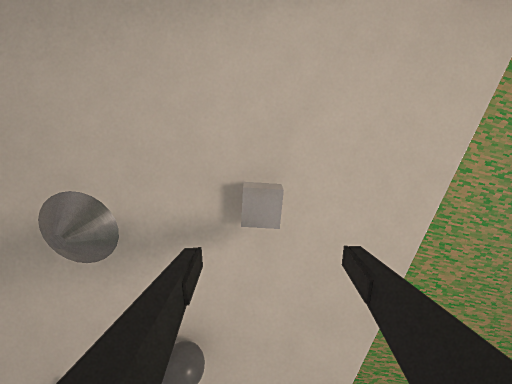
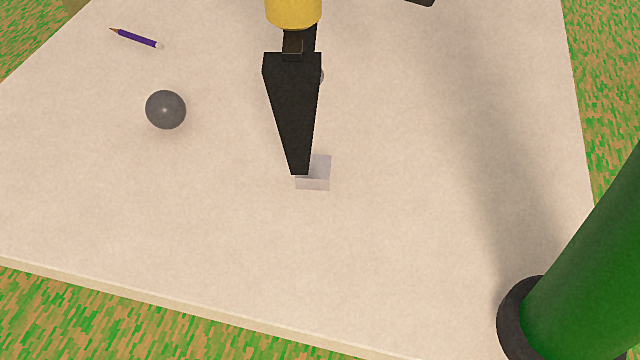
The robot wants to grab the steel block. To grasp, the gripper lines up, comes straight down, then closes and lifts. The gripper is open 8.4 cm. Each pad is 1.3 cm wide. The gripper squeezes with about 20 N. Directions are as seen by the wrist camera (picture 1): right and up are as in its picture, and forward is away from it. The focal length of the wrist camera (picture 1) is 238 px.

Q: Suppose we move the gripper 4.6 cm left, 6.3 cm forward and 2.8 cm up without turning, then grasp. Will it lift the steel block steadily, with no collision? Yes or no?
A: No

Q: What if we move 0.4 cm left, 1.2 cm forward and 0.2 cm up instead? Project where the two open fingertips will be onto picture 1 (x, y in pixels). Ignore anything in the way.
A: (201, 248) and (330, 246)

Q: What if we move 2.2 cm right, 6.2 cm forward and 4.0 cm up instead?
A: (244, 190) and (342, 189)

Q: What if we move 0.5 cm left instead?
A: (193, 256) and (333, 255)

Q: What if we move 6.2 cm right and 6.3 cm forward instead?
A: (290, 236) and (387, 235)

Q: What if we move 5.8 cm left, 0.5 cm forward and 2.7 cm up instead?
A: (110, 211) and (245, 209)

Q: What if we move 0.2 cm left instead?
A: (198, 256) and (338, 255)

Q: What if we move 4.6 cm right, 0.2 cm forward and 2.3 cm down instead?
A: (278, 293) and (416, 292)
